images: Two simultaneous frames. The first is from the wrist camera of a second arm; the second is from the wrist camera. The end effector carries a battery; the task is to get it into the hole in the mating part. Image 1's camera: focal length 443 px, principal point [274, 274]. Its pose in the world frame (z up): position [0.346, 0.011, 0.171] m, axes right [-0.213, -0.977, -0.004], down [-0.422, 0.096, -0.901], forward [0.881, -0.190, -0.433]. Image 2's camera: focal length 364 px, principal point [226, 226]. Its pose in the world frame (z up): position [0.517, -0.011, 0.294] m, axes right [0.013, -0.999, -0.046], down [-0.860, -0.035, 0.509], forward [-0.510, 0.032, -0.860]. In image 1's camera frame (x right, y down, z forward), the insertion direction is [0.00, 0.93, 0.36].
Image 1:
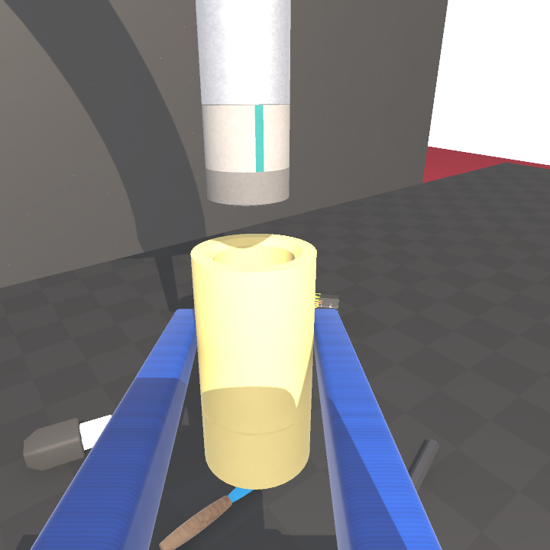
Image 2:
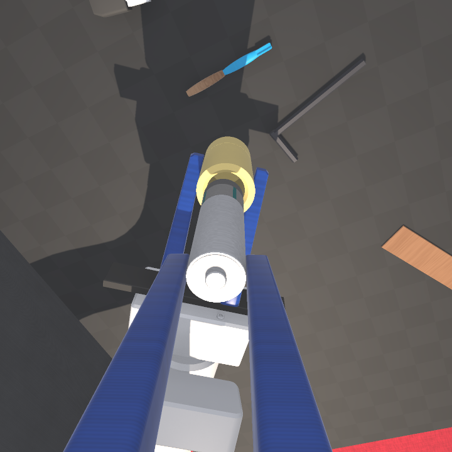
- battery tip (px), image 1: [248, 198]
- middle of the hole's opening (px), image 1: [254, 250]
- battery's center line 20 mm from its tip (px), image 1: [245, 102]
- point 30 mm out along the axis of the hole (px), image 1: [251, 112]
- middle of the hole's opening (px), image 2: [225, 191]
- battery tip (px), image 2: [223, 197]
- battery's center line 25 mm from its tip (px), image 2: [221, 220]
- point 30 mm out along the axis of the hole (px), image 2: [223, 217]
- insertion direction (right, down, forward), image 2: [0.02, -0.44, 0.90]
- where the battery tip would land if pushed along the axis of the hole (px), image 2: [224, 188]
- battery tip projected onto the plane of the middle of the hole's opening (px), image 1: [249, 248]
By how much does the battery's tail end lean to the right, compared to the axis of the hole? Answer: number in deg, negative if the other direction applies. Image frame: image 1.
0
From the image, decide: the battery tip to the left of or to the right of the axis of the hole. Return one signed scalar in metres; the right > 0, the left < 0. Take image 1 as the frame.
-0.0011
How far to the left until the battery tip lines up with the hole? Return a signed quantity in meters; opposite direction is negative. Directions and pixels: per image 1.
-0.0011
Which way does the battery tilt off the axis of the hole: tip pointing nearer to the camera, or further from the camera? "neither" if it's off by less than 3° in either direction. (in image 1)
neither
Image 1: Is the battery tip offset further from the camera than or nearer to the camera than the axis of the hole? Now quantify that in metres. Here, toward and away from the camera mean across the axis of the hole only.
0.0015 m further
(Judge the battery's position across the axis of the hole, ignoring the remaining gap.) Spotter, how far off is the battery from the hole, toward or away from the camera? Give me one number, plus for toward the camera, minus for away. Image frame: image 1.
-1.5 mm
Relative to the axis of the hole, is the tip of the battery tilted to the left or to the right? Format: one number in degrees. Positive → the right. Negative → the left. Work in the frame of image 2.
0
